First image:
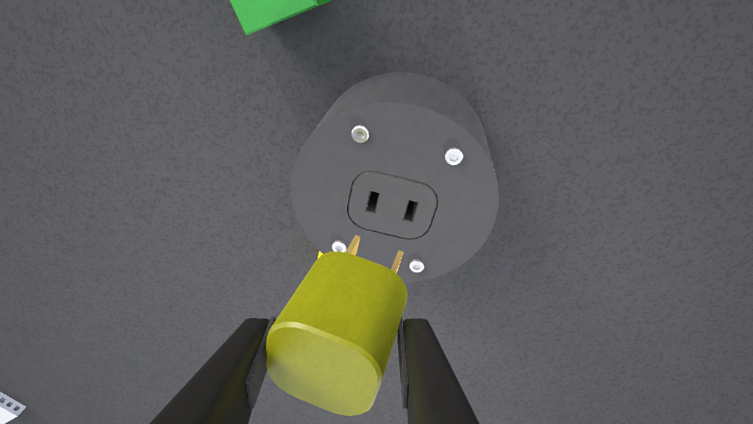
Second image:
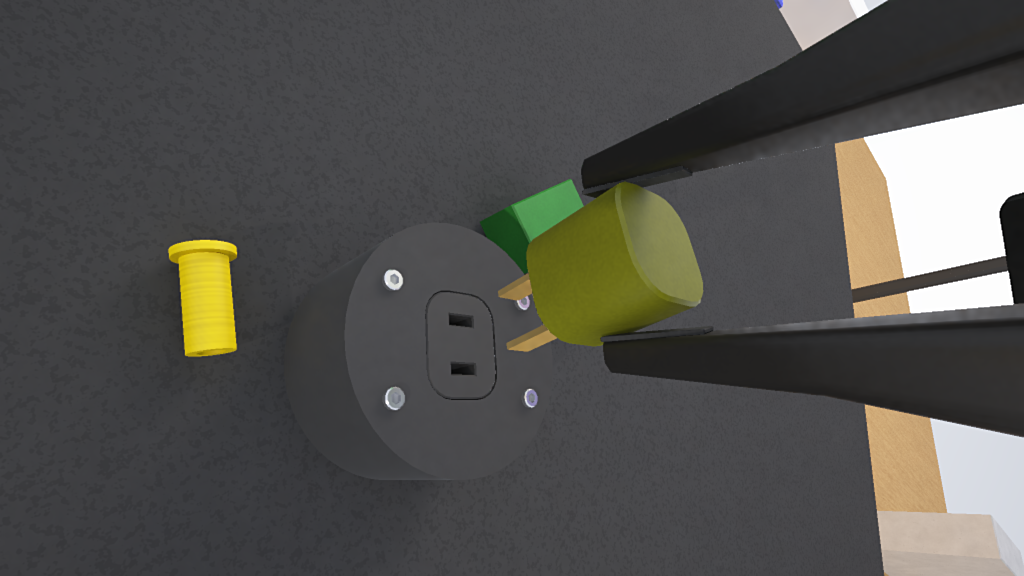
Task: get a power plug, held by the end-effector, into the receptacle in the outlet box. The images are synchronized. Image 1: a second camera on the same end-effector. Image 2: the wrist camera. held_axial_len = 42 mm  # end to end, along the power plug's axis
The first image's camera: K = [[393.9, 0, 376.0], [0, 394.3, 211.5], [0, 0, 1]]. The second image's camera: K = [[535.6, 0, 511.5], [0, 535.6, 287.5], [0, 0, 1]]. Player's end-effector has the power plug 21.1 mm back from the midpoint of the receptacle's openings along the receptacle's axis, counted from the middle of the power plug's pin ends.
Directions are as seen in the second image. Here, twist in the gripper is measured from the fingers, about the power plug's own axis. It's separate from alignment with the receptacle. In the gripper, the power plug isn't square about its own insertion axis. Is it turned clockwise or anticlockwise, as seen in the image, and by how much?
clockwise, 12°
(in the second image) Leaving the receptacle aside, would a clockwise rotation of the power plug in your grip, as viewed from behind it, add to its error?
Yes
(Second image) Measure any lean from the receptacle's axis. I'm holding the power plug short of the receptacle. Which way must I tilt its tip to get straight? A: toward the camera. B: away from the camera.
B
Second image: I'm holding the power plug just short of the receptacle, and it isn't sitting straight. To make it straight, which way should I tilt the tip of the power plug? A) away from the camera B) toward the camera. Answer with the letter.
A
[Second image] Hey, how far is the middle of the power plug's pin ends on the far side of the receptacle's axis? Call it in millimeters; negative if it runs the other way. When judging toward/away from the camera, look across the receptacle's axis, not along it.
-1.5
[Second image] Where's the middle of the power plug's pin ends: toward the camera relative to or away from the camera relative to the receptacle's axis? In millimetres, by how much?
1.5 mm toward
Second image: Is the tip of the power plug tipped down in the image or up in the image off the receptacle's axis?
down
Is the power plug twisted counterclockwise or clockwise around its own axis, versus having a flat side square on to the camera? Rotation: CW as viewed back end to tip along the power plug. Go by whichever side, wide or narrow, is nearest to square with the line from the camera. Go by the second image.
clockwise
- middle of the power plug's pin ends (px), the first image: (377, 251)
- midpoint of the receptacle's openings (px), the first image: (391, 207)
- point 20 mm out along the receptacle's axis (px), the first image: (384, 244)
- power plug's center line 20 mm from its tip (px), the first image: (354, 299)
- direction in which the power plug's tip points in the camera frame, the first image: [0.27, -0.49, 0.82]
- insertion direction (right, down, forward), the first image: [0.13, -0.54, 0.83]
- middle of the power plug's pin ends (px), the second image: (511, 321)
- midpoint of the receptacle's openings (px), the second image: (462, 344)
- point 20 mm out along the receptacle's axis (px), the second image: (515, 329)
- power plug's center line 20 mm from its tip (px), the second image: (575, 288)
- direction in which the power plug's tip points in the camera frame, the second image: [-0.66, 0.39, 0.64]
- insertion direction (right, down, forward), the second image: [-0.68, 0.25, 0.69]
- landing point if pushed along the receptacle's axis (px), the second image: (456, 338)
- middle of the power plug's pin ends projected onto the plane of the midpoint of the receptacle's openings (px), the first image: (385, 211)
